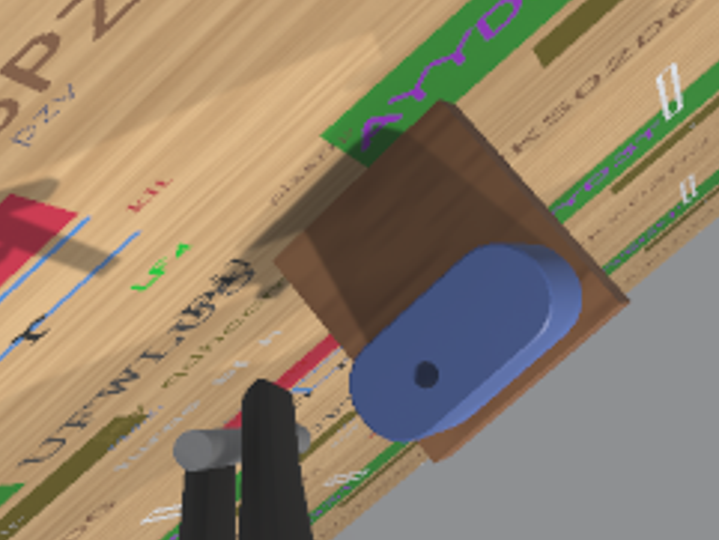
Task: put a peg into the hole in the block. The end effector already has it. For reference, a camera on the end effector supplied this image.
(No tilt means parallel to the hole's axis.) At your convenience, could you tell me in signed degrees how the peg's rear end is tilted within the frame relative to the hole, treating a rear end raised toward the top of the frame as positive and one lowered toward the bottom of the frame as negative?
+2°

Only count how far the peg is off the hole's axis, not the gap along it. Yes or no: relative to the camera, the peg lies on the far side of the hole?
Yes

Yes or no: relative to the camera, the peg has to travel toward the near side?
Yes

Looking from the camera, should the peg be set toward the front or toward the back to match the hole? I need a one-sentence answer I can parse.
It should be set toward the front.

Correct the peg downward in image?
No

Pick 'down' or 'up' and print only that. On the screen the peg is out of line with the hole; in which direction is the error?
down

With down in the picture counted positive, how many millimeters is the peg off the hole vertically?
4.3 mm

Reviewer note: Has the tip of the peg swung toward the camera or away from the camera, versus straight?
The tip has swung 14° away from the camera.

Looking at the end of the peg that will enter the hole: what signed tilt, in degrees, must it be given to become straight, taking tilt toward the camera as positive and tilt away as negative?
14°
